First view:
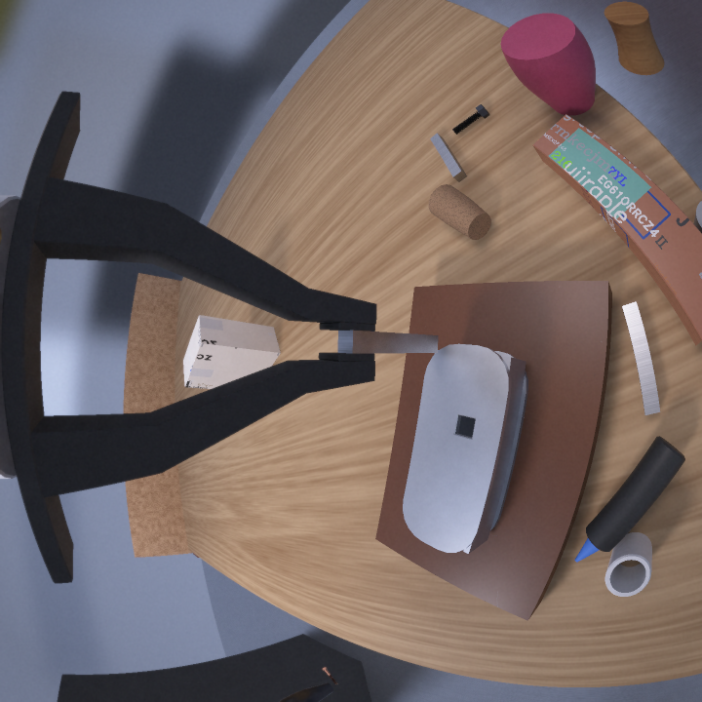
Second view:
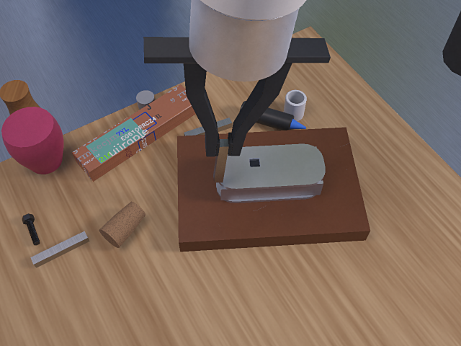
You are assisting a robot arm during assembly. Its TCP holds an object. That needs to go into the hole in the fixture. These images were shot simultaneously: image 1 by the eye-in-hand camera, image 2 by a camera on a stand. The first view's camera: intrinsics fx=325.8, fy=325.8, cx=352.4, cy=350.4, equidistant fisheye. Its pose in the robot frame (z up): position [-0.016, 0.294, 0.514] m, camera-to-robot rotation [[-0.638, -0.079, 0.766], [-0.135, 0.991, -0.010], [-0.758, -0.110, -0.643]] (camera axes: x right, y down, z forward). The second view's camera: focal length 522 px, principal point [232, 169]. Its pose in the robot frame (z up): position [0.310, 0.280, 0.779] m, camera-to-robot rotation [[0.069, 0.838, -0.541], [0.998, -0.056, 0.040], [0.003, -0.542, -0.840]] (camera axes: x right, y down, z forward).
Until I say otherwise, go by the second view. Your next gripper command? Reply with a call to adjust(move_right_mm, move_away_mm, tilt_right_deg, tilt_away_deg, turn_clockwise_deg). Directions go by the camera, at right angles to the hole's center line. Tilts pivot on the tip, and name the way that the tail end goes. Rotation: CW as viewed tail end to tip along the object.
adjust(32.1, 22.6, -6, -3, 3)
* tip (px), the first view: [430, 344]
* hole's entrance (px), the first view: [464, 426]
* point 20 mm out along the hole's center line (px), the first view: [439, 430]
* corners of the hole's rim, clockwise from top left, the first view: [458, 414], [475, 418], [471, 438], [454, 434]
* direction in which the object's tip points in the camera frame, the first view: [0.75, 0.00, 0.67]
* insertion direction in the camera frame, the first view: [0.76, 0.11, 0.64]
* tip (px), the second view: [217, 178]
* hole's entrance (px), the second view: [254, 162]
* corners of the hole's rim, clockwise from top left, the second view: [249, 158], [259, 158], [260, 166], [250, 166]
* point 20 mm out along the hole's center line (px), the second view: [255, 149]
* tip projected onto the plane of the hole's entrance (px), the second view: [218, 183]
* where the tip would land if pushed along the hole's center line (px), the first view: [439, 345]
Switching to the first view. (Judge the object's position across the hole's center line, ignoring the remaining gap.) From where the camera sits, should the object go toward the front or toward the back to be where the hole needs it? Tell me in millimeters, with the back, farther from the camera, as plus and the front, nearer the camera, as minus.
-16.3 mm
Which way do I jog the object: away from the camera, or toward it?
toward
